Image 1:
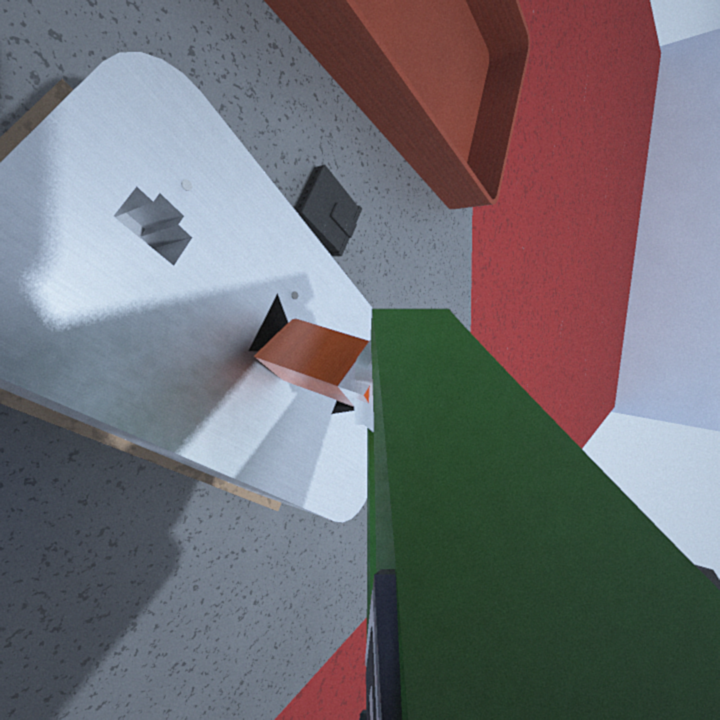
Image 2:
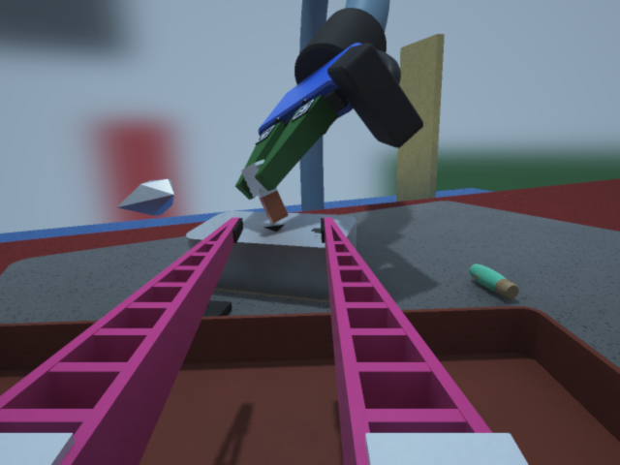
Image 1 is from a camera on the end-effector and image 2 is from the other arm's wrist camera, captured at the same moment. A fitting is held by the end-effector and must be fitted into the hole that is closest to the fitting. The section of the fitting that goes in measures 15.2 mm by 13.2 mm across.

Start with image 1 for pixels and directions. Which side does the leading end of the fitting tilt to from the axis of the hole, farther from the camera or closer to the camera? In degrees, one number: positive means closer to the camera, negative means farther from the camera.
17
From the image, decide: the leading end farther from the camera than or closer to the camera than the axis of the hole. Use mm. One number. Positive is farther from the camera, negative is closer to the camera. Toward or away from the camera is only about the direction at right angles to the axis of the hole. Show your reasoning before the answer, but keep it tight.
Image 1: leading end at (276, 351), hole at (276, 332)
Image 2: leading end at (277, 220), hole at (274, 227)
Let g be the gap along the axis, d the offset away from image 1's camera, and s the offset downward in image 1
s ≈ 4.3 mm
In image 1 it looks -0.1 mm out along the axis: 0.67 g + 0.74 d - 0.03 s = -0.1
In image 2 it looks 4.7 mm out along the axis: 0.94 g - 0.05 d + 0.33 s = 4.7
Solving: g = 3.3 mm, d = -3.0 mm
Answer: -3.0
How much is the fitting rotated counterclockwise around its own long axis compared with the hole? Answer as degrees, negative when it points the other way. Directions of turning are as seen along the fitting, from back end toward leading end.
-24
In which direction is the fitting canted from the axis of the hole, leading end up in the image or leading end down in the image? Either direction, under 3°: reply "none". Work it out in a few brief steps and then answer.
Leading end at (276, 351)
20 mm back along its center line: (357, 378)
If it were straight, that would be at (346, 353)
The difference has a component of 27.2 px down in the image
At about 4.98 px/mm, that's 27.2 / 4.98 = 5.5 mm
Its back end leans asin(5.5 / 20) = 16° that way, so its leading end points up in the image
Answer: Up
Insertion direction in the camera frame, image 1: [-0.80, -0.03, 0.60]
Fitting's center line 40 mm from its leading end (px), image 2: (253, 167)
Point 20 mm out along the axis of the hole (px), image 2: (272, 200)
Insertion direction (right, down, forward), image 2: [0.06, 0.93, 0.35]
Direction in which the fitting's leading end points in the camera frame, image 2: [0.40, 0.91, 0.14]
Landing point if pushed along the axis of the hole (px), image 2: (278, 225)
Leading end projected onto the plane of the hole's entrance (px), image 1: (266, 351)
